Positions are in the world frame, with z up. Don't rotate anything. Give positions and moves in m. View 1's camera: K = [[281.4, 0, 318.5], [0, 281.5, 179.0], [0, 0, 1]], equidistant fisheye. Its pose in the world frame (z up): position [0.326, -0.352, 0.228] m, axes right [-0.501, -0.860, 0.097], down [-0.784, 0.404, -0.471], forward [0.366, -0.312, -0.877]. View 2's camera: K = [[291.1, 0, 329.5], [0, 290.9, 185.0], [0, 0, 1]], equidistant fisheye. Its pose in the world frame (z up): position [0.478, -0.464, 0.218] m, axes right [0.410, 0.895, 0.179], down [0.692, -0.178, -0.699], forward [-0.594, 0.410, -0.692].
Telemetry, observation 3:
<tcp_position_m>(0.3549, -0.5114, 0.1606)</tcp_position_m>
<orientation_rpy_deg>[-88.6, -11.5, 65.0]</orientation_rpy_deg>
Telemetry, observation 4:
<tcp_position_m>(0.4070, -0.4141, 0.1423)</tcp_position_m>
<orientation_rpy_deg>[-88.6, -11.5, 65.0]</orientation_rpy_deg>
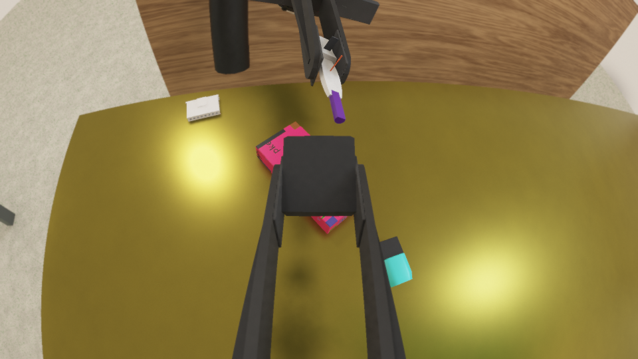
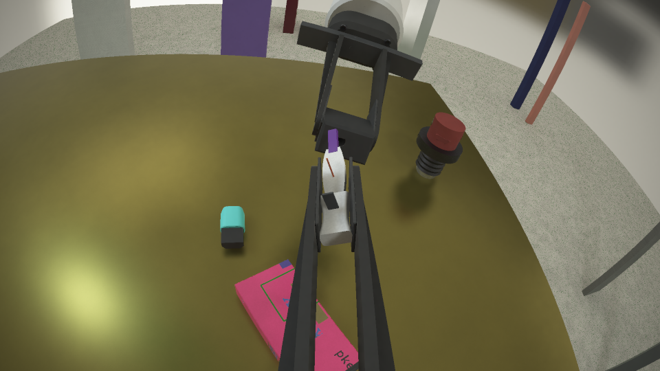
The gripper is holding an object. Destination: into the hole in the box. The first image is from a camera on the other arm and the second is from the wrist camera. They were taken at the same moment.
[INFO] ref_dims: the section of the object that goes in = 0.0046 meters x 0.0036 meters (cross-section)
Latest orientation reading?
[-88.6, -11.5, 65.0]
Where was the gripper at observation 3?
(0.3549, -0.5114, 0.1606)
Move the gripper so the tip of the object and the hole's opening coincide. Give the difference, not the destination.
(-0.0020, 0.0067, -0.0082)
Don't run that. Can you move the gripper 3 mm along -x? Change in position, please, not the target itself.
(-0.0030, 0.0000, 0.0000)
